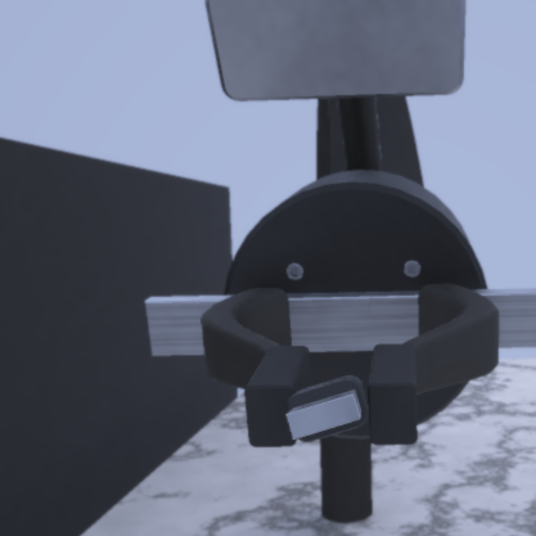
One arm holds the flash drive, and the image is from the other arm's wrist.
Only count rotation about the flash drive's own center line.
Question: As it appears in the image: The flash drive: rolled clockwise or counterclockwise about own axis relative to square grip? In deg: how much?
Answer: 16° counterclockwise
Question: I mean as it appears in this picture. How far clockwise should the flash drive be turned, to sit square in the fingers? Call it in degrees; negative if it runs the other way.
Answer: 16
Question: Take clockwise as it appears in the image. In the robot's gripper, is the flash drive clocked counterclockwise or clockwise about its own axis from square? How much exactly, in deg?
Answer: 16° counterclockwise
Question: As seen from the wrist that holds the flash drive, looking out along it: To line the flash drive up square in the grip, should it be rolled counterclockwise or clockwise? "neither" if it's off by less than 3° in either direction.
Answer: counterclockwise
